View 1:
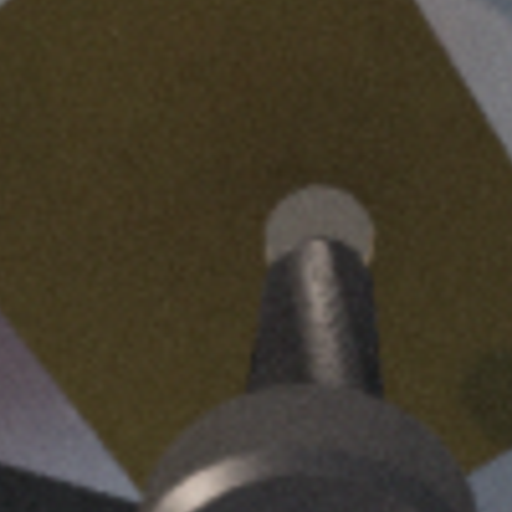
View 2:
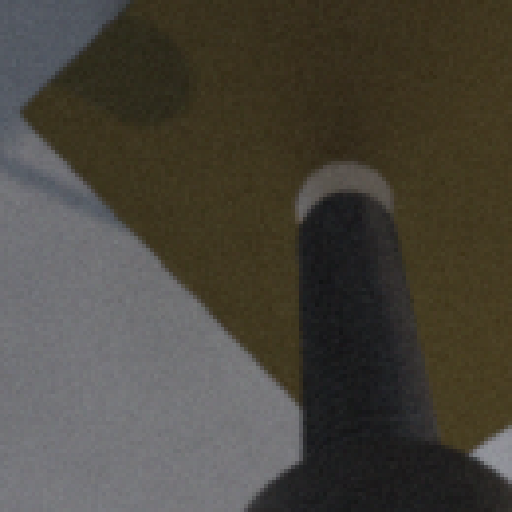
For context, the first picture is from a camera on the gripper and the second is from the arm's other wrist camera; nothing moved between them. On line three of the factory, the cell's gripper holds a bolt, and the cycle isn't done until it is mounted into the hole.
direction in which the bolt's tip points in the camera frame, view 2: [-0.03, -0.60, 0.80]
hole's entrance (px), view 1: (319, 240)
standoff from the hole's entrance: 22.0 mm
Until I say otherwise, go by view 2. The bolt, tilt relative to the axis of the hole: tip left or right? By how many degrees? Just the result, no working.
left, 1°
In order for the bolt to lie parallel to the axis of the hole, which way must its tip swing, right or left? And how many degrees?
right, 1°
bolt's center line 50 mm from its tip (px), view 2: (360, 357)
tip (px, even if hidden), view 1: (319, 287)
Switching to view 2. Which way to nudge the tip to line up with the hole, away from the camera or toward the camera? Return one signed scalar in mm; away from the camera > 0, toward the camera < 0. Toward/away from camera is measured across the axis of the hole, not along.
+3.2
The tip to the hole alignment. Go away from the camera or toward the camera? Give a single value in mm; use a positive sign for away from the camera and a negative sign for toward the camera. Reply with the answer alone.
+3.2
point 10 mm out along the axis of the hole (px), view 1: (319, 253)
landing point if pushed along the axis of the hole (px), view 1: (318, 256)
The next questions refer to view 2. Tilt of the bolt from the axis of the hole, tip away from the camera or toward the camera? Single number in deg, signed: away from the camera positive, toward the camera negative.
0
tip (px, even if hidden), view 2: (347, 236)
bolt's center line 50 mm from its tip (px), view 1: (315, 381)
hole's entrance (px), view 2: (345, 211)
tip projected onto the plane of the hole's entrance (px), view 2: (344, 196)
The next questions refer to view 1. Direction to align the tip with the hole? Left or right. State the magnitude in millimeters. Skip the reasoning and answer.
right, 0.2 mm
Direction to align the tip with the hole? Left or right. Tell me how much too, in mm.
right, 0.2 mm
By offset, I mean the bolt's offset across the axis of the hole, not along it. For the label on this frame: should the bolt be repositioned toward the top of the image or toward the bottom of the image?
Top
